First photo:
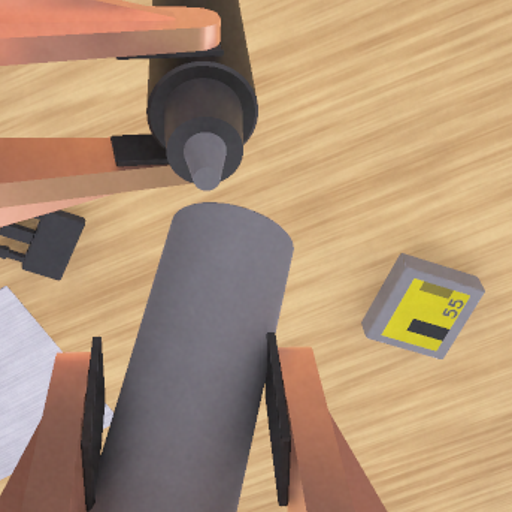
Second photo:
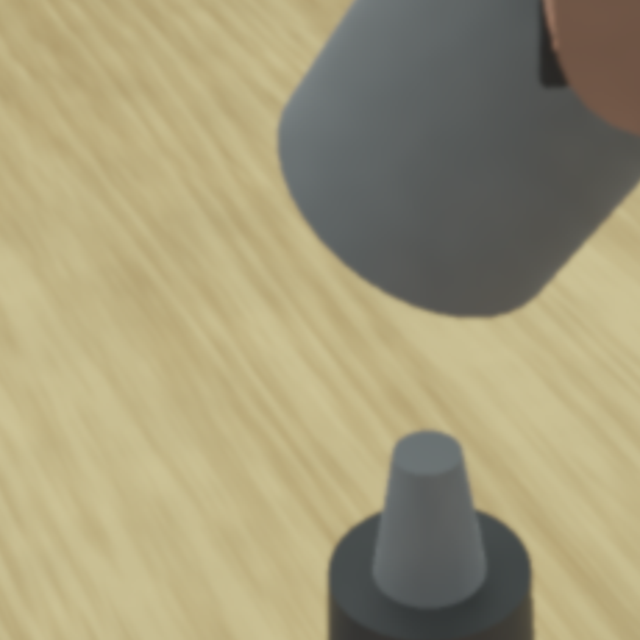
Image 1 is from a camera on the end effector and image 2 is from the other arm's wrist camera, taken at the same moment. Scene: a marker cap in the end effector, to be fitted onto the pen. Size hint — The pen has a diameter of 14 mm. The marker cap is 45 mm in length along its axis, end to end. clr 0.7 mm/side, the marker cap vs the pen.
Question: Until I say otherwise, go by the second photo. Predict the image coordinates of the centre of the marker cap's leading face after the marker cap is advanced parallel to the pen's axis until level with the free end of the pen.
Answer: [423, 419]

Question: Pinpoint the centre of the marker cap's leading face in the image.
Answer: [418, 191]

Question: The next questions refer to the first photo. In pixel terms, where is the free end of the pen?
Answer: [206, 179]

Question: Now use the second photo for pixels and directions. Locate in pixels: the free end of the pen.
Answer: [427, 452]

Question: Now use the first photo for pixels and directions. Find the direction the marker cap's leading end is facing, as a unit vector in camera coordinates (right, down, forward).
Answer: [0.24, -0.80, 0.55]

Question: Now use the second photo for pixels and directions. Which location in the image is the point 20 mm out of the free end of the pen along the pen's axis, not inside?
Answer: [421, 154]

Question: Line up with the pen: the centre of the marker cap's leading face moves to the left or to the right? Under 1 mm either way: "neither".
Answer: neither

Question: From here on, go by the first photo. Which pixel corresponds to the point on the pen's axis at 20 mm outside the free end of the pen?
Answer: [211, 252]

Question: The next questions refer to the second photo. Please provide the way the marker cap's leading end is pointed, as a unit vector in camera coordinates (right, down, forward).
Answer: [-0.49, 0.57, 0.67]

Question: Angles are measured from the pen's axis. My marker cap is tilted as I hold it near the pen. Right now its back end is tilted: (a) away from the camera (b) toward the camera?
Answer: b

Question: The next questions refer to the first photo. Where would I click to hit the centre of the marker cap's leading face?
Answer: [232, 234]

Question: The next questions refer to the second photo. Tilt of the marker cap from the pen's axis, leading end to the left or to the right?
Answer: Left

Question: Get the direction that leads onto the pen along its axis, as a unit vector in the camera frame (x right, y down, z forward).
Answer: [0.00, 0.83, 0.56]

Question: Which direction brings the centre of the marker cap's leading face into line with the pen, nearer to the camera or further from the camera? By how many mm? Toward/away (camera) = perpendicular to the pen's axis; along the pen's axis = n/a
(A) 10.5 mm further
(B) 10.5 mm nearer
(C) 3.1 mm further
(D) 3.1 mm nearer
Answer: D

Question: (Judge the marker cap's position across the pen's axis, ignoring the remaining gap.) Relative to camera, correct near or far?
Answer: Near

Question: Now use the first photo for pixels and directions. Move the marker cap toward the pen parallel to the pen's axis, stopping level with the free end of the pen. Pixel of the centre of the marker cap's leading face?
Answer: [226, 178]

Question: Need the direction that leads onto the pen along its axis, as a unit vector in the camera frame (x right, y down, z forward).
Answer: [-0.03, -0.44, 0.90]

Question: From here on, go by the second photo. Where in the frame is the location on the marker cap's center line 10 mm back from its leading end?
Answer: [510, 73]

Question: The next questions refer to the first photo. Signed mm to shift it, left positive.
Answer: 3.1 mm

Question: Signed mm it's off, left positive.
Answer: -3.1 mm

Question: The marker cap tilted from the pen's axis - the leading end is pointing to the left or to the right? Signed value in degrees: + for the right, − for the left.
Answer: 18
